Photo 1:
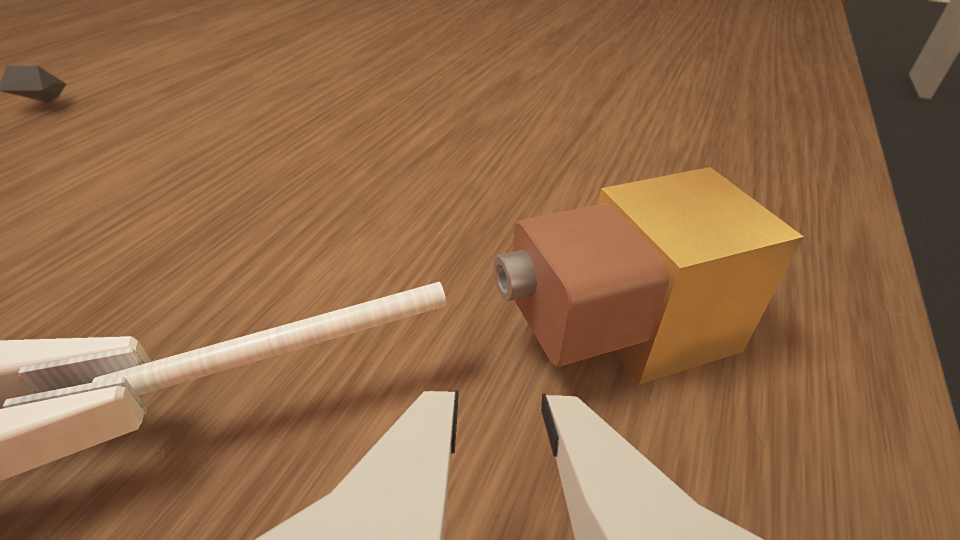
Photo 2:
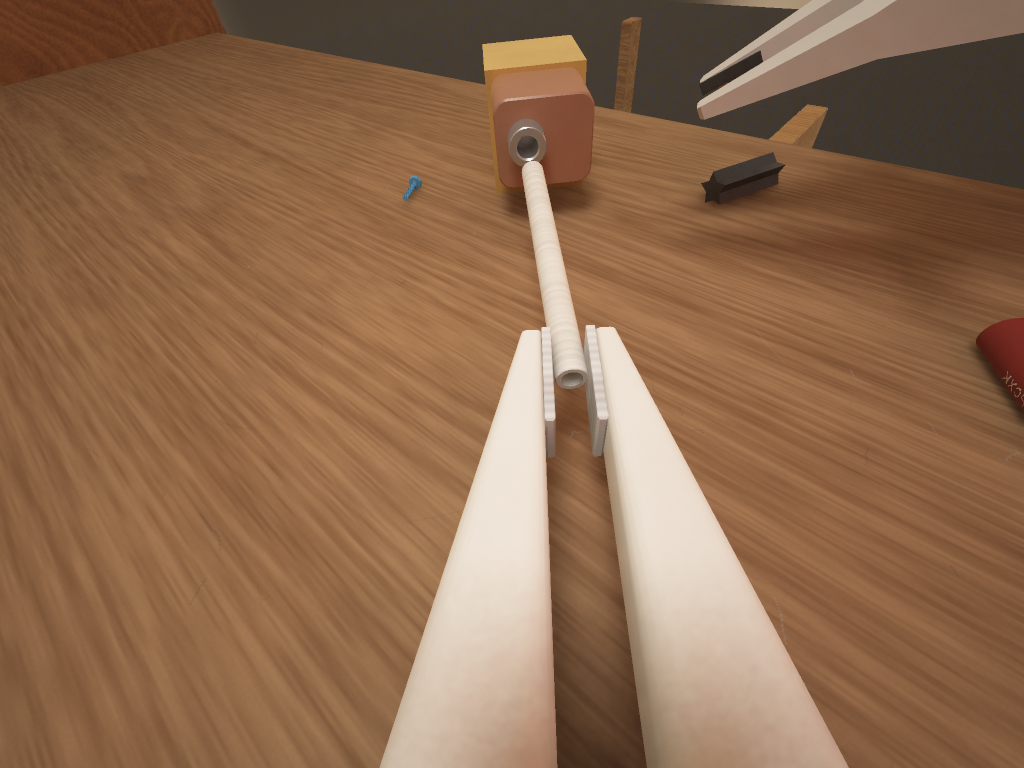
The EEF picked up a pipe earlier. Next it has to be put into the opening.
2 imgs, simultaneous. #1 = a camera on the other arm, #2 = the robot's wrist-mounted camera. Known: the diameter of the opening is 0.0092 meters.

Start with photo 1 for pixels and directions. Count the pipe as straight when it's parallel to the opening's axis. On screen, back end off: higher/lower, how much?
Lower, 3°
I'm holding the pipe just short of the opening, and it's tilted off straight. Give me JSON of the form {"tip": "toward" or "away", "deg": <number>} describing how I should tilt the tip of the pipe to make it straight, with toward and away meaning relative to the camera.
{"tip": "away", "deg": 2}
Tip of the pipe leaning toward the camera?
Yes
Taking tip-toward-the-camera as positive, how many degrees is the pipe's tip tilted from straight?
2 degrees
